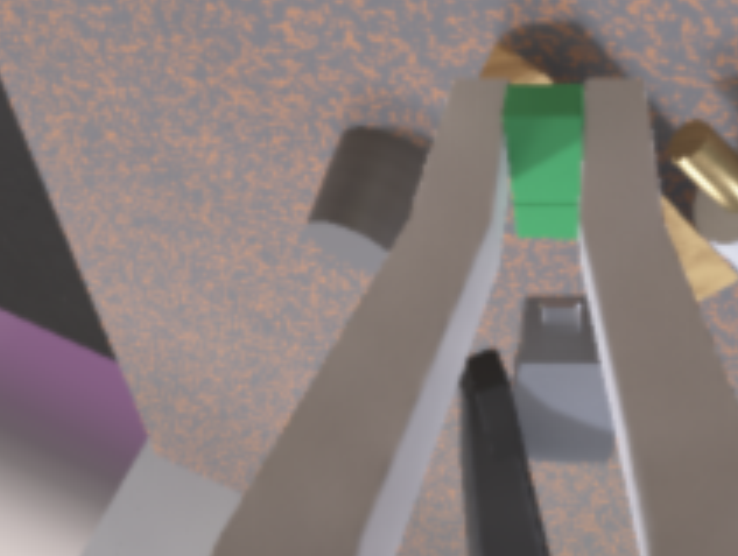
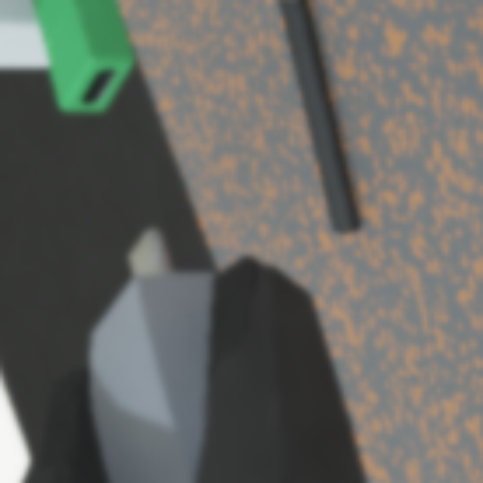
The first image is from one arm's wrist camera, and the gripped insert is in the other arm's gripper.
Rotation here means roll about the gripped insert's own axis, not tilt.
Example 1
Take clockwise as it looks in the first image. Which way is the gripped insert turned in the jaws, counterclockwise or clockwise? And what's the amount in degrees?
22.8 degrees clockwise

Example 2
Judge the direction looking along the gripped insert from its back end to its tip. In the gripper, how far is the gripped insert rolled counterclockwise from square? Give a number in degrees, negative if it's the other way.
22.8
